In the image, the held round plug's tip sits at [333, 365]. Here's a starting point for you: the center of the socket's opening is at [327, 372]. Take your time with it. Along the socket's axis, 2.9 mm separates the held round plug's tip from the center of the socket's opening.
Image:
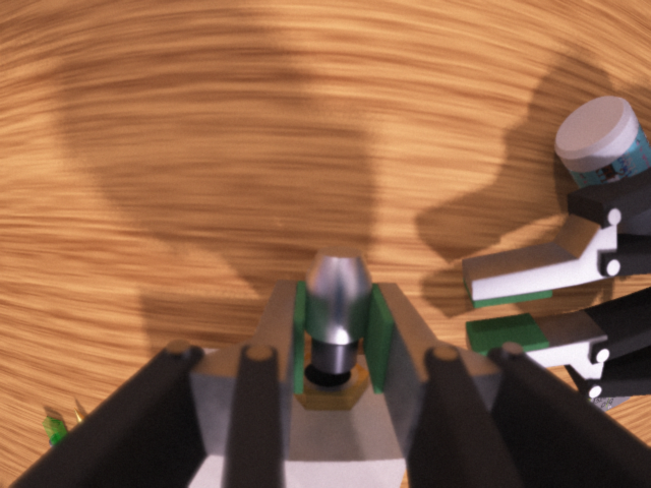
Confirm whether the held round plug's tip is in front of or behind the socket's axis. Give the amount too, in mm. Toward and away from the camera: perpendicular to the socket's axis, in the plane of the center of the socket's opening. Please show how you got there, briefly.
Tip at [333, 365], socket at [327, 372]
Gap along the axis ≈ 2.9 mm
Pushed straight in, it lands at [332, 372]
Its miss has a component of 0.3 px away from the viewer
Scale that way ≈ 1.8 px/mm
Offset = 0.3 / 1.8 = 0.2 mm
So: 0.2 mm behind
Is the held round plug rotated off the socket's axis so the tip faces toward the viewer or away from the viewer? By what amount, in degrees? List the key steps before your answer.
If it were straight, the held round plug would be seen about 55° from end-on
It's seen about 55° from end-on
Its rear end leans 55 - 55 = 0°
So: 0 degrees
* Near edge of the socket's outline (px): [326, 387]
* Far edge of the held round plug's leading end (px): [333, 356]
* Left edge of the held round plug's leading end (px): [317, 364]
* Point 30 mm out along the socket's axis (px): [332, 287]
